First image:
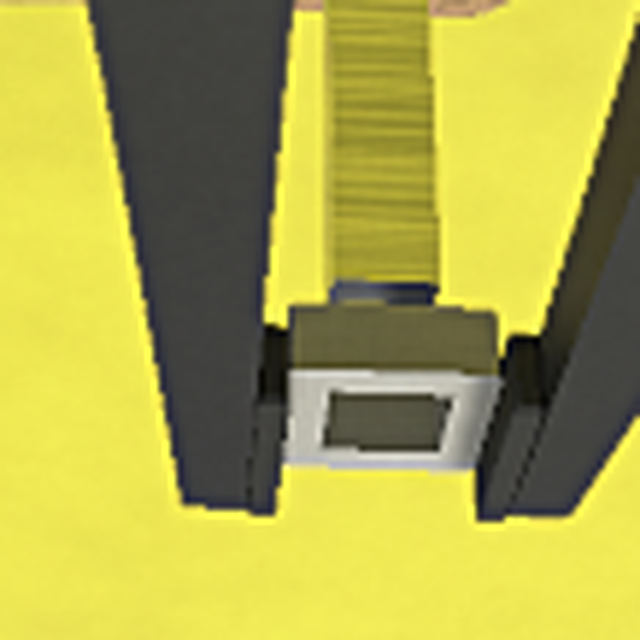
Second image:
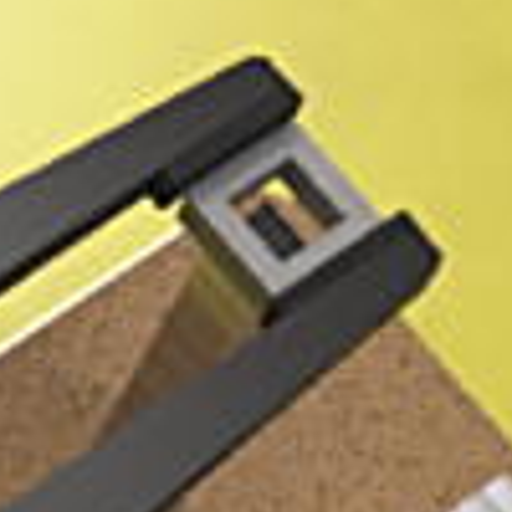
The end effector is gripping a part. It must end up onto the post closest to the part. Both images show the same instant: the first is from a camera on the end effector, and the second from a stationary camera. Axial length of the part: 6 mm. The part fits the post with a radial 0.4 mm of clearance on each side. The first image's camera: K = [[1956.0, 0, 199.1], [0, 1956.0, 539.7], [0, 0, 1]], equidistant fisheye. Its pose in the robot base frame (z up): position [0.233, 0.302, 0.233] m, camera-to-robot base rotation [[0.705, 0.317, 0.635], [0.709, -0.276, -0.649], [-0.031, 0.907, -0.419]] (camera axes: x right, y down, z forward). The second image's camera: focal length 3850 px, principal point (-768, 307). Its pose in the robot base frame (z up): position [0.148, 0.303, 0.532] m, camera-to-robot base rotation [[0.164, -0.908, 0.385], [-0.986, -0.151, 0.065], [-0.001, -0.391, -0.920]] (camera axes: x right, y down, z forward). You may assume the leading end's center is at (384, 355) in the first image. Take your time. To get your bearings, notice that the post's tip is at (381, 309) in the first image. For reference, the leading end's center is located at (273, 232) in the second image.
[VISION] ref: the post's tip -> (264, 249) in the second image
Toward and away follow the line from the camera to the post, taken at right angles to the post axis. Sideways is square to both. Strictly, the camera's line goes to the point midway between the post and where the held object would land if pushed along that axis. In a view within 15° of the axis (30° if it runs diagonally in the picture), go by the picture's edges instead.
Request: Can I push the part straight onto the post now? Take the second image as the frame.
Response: Yes. It's lined up and straight, so guide it straight on.
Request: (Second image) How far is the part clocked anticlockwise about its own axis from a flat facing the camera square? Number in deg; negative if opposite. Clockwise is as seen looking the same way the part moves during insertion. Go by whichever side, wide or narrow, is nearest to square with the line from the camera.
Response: -23
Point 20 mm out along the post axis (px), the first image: (384, 548)
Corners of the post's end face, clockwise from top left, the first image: (331, 278), (441, 283), (428, 339), (323, 335)
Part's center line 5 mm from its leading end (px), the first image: (385, 413)
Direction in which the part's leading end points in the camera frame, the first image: [0.02, -0.91, 0.42]
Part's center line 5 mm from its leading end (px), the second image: (284, 212)
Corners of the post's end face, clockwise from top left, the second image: (209, 240), (268, 200), (318, 257), (259, 297)
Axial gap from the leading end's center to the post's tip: 3.9 mm
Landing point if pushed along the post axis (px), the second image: (264, 247)
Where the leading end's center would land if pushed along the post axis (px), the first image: (383, 311)
